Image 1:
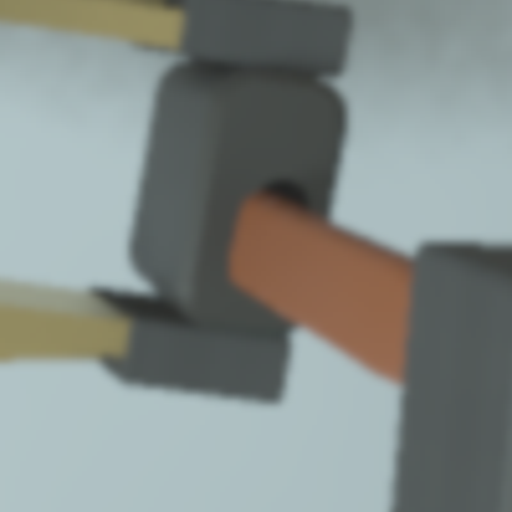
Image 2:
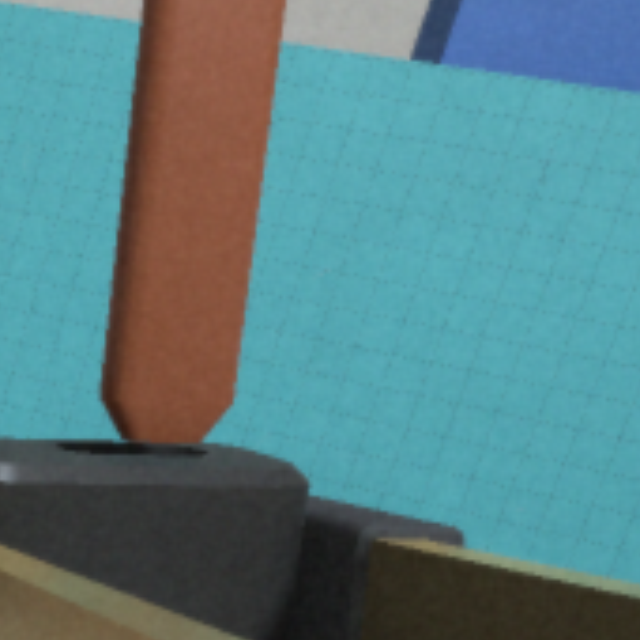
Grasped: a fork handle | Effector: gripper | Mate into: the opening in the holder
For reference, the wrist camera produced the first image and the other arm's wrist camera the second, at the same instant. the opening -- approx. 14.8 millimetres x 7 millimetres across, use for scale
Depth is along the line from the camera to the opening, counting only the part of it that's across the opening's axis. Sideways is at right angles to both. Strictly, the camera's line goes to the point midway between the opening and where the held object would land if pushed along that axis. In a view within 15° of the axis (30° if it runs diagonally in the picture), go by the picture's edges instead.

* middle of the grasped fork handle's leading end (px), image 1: (246, 235)
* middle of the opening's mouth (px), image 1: (277, 234)
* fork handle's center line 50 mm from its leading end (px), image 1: (366, 300)
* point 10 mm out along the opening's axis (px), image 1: (298, 244)
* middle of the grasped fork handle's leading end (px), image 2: (160, 440)
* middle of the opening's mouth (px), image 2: (131, 449)
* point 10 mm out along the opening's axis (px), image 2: (143, 350)
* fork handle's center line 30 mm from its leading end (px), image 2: (199, 124)
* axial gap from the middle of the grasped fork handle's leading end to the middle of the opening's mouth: 1.7 mm
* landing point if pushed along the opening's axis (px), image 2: (158, 456)
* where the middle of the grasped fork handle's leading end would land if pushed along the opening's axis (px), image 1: (242, 234)
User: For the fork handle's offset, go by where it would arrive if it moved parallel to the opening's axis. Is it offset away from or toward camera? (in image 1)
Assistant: Toward
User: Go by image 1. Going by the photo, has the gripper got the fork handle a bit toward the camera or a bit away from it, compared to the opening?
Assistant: A bit toward the camera, 4.0 mm.
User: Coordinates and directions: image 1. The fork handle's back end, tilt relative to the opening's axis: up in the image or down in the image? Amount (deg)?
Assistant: 0°
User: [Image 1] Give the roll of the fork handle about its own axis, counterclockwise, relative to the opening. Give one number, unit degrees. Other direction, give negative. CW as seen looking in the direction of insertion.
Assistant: -2
